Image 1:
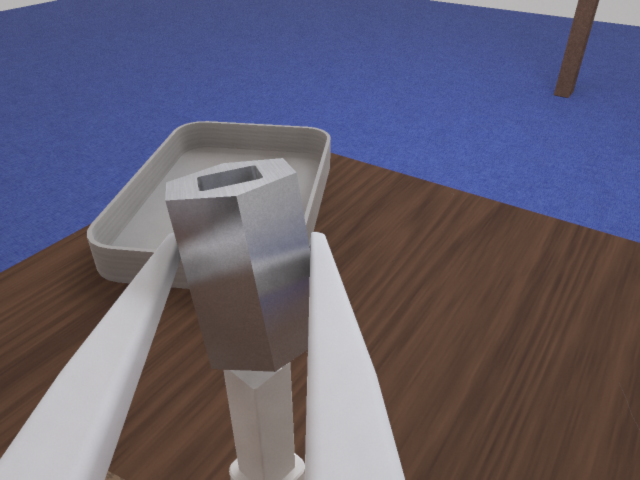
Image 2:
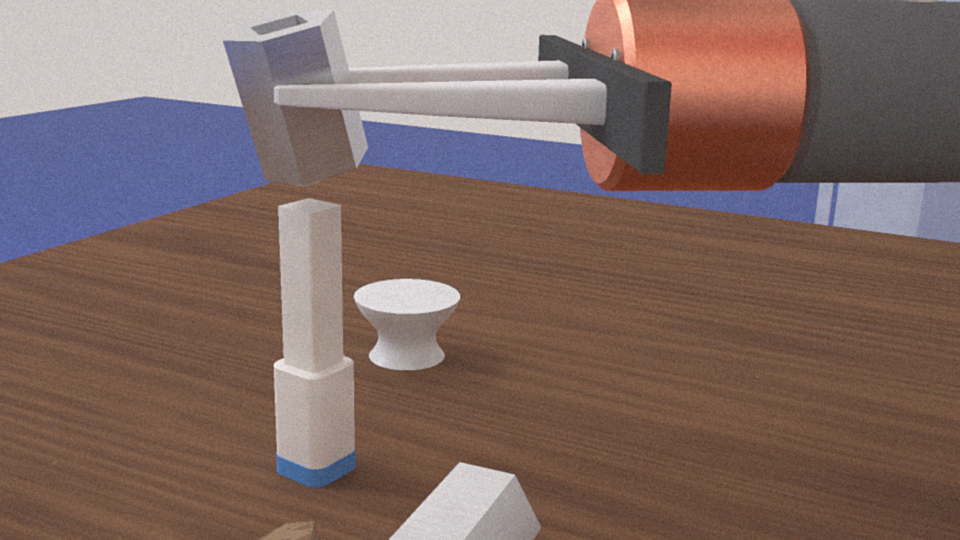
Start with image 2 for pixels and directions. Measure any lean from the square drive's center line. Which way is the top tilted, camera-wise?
Toward the camera.
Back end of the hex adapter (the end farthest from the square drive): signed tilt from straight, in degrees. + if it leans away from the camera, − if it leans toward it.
-8°
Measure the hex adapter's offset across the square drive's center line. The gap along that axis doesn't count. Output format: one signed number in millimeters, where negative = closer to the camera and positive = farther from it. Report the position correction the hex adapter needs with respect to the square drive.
-2.8
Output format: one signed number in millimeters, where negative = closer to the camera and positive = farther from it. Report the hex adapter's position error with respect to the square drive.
2.8
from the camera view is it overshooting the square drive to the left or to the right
to the right
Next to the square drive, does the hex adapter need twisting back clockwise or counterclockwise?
counterclockwise
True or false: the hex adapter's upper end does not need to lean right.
false
